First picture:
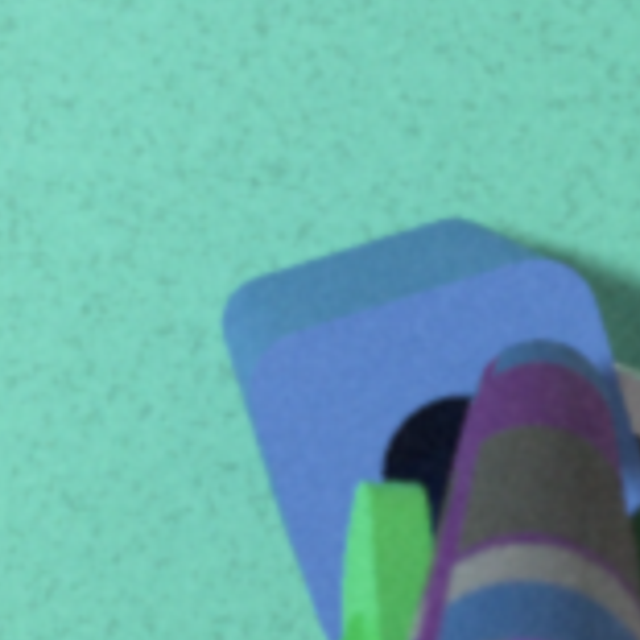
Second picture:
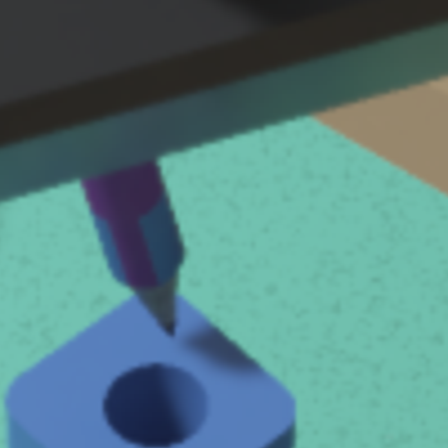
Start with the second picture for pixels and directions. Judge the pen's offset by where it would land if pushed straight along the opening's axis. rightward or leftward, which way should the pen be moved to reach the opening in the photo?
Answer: leftward

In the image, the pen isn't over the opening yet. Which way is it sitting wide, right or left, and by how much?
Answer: Right, 2 mm

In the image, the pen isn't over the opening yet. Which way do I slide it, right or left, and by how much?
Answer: Left, 2 mm

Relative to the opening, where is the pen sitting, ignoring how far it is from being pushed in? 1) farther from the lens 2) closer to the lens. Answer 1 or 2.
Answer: 1

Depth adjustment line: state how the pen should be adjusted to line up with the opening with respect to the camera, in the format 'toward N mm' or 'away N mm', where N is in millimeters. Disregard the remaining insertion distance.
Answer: toward 9 mm

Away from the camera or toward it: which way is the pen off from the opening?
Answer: away

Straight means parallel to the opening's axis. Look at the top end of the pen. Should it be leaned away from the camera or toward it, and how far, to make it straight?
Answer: Away from the camera, 3 degrees

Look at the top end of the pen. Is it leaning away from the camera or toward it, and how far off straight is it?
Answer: Toward the camera, 3 degrees

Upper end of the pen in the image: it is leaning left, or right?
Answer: left
